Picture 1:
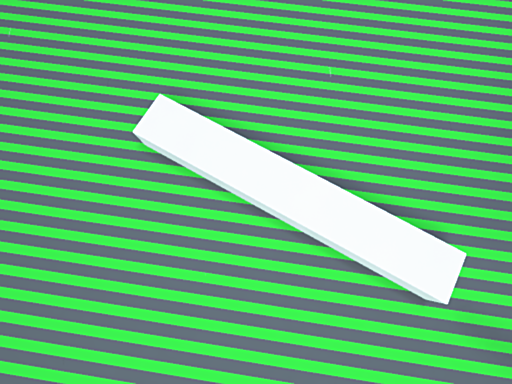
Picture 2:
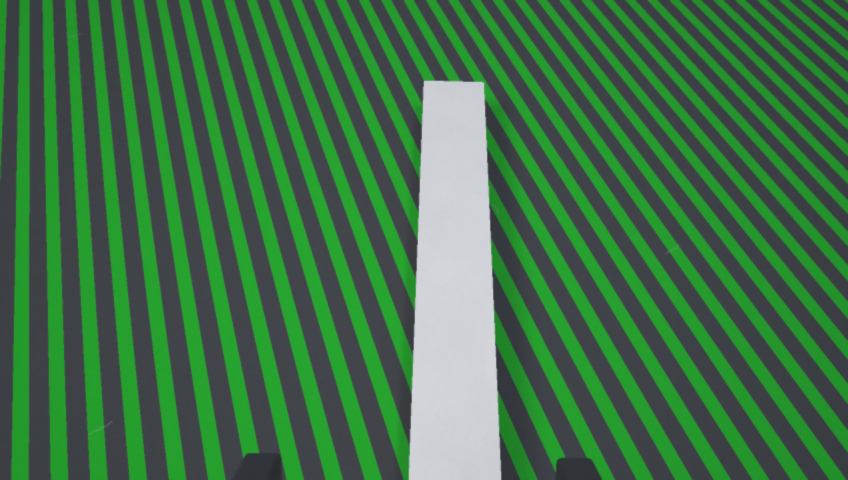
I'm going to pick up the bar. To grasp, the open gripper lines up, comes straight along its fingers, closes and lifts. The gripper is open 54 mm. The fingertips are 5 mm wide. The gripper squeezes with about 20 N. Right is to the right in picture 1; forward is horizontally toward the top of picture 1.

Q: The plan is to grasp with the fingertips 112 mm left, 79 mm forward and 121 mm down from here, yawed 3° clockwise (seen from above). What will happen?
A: It's held firmly, and lifts cleanly.
